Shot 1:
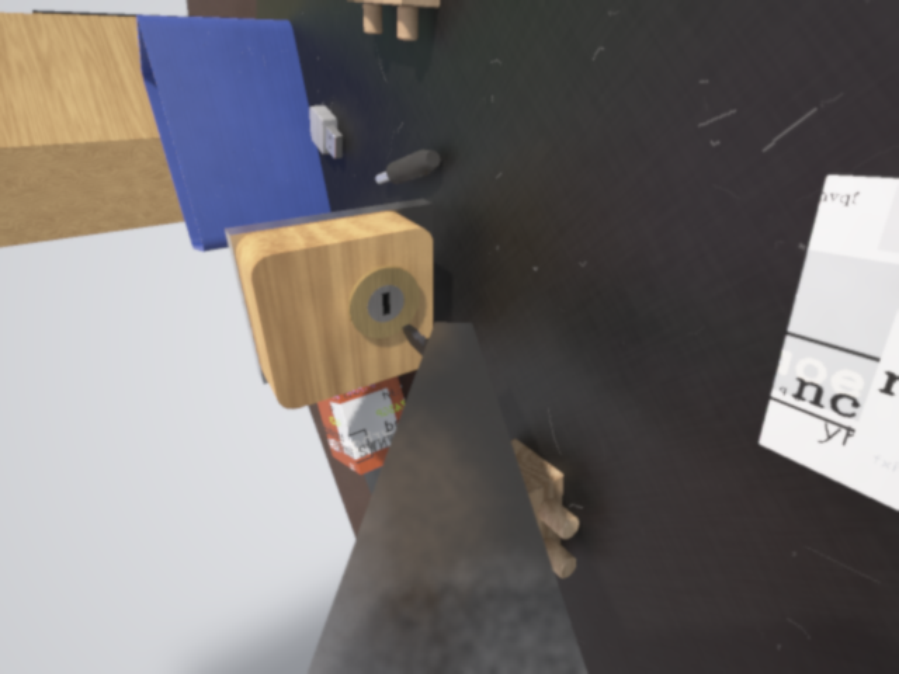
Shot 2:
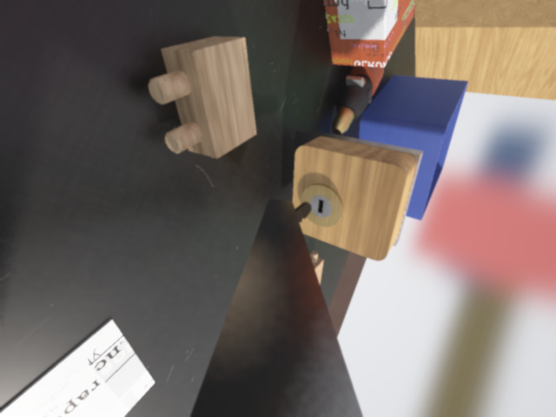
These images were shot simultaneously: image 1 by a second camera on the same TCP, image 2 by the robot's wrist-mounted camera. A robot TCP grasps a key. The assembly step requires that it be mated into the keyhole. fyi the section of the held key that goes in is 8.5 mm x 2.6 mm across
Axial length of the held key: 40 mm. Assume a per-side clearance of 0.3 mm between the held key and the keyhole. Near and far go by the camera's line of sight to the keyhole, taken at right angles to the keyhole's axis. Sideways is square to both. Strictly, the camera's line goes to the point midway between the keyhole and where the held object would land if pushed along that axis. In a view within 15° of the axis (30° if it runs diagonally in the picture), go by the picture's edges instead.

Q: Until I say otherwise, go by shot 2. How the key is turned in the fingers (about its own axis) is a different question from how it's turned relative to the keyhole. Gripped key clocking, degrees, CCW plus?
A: +13°
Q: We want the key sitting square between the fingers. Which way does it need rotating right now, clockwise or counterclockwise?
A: It needs rotating clockwise, by 13°.
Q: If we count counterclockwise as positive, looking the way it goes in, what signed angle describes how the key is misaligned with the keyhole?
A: 13°
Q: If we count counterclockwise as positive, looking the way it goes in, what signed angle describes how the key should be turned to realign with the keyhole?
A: -13°
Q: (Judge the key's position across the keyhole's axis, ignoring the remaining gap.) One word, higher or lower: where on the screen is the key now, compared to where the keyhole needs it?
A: higher
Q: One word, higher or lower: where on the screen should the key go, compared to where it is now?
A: lower
